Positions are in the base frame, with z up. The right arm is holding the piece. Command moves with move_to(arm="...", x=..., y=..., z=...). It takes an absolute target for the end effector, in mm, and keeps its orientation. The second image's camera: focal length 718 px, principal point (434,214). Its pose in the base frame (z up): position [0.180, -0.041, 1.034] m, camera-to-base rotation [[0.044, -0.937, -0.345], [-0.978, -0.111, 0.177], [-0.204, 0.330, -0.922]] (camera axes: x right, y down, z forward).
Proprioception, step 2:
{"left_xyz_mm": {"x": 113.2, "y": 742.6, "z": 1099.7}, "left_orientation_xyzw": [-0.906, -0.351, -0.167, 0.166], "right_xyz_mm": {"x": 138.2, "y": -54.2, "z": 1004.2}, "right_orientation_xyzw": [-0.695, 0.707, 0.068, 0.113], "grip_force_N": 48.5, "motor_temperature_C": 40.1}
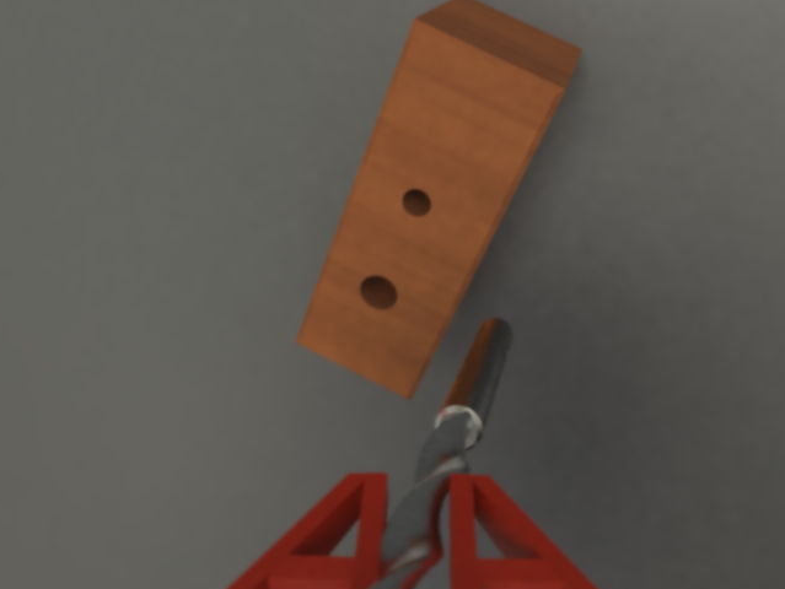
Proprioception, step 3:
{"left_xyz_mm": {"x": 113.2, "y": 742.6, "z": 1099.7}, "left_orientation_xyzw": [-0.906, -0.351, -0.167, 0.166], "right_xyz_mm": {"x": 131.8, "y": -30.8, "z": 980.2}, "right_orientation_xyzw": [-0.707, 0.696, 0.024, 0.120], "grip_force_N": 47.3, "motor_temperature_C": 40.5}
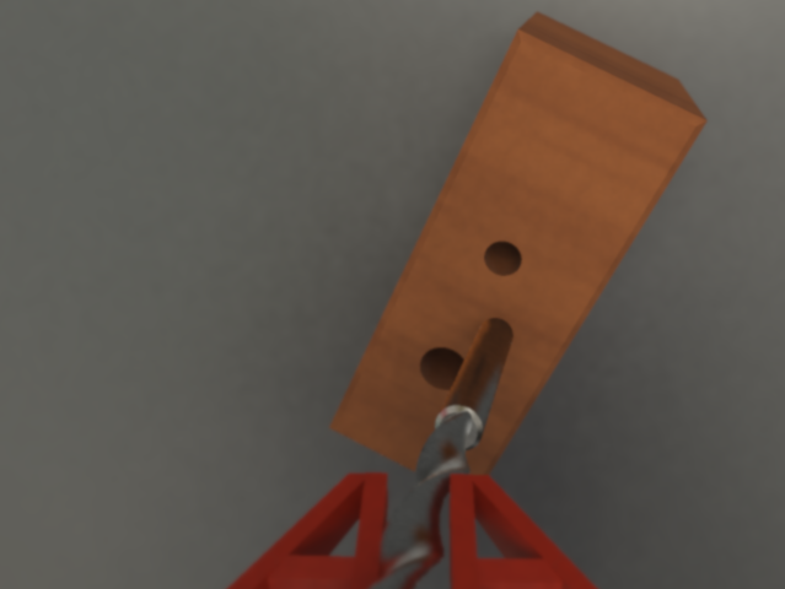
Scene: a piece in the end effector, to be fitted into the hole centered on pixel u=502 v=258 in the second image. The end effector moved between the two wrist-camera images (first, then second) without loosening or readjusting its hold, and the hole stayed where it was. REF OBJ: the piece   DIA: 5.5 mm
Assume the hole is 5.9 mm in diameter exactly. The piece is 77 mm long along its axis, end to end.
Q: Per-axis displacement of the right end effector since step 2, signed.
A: {"x": -6.4, "y": 23.4, "z": -24.0}

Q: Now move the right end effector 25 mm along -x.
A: move_to(arm="right", x=106.8, y=-30.8, z=980.2)

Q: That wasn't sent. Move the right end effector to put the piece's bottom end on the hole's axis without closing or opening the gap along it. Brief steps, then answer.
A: Now at {"x": 131.8, "y": -30.8, "z": 980.2}
Move by {"x": 12.9, "y": 0.0, "z": 0.0}
x: 131.8 + 12.9 = 144.7
y: -30.8 + 0.0 = -30.8
z: 980.2 + 0.0 = 980.2
=> move_to(arm="right", x=144.7, y=-30.8, z=980.2)
